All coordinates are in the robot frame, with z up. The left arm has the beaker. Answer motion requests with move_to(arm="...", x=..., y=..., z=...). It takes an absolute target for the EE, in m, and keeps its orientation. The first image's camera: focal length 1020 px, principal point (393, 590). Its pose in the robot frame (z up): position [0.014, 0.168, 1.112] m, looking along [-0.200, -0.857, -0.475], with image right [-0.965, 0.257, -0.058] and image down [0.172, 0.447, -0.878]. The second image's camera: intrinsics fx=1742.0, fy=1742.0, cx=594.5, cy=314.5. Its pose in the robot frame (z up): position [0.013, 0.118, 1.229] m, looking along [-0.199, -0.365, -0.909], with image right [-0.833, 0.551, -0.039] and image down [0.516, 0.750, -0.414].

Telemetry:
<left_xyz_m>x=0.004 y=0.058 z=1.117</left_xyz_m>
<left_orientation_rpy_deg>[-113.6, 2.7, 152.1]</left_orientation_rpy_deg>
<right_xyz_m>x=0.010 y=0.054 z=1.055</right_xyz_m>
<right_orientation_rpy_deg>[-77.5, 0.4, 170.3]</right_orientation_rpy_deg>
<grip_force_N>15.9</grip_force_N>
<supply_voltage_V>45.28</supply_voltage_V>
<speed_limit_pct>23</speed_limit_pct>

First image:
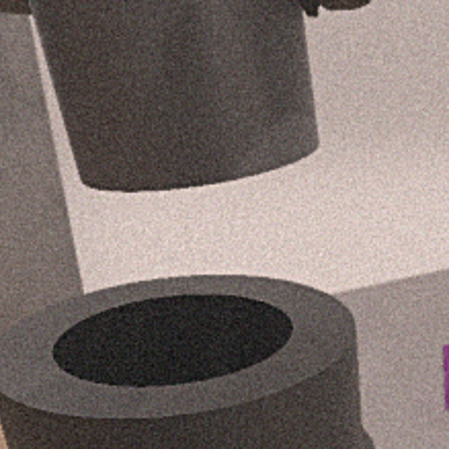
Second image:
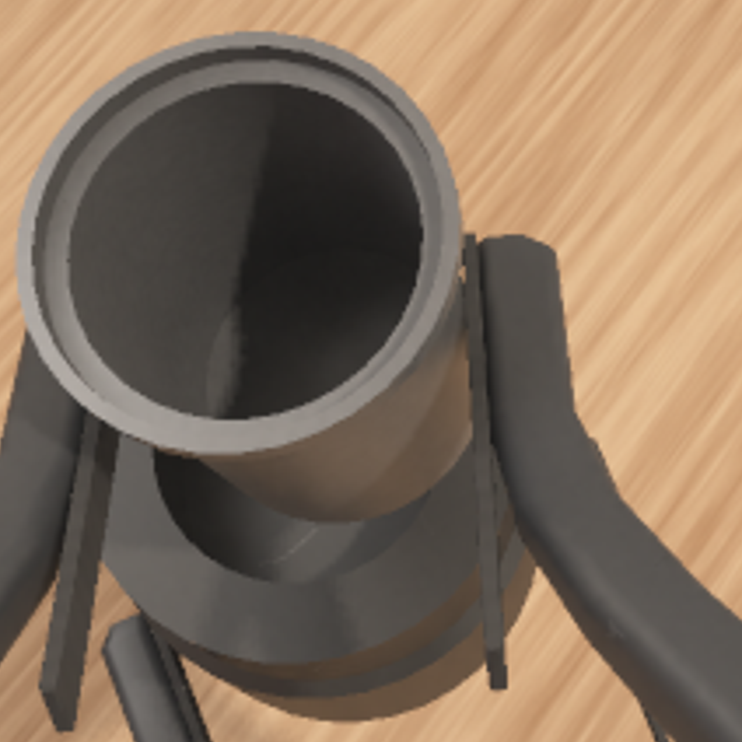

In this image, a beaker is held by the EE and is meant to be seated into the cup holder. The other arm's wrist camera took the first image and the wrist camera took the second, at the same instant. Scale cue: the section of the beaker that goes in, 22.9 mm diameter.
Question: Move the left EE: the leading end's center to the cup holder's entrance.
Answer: move_to(arm="left", x=0.009, y=0.053, z=1.099)
